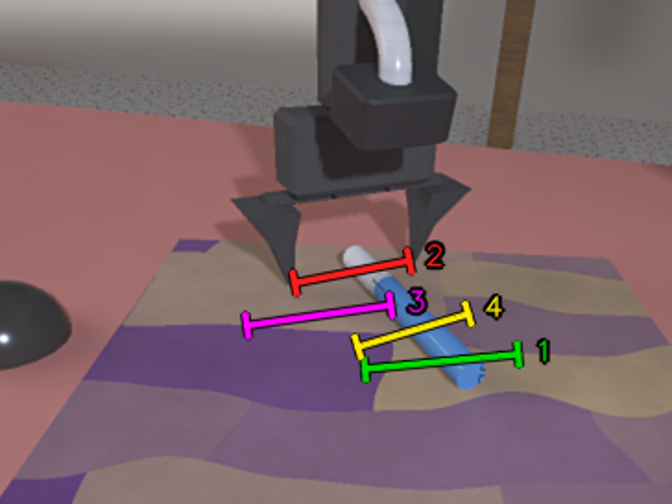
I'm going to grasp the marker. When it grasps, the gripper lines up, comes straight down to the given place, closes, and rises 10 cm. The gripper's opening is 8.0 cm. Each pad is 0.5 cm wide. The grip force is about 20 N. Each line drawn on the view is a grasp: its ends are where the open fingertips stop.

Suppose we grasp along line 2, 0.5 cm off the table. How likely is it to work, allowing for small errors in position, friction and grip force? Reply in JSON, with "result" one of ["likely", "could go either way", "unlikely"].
{"result": "likely"}
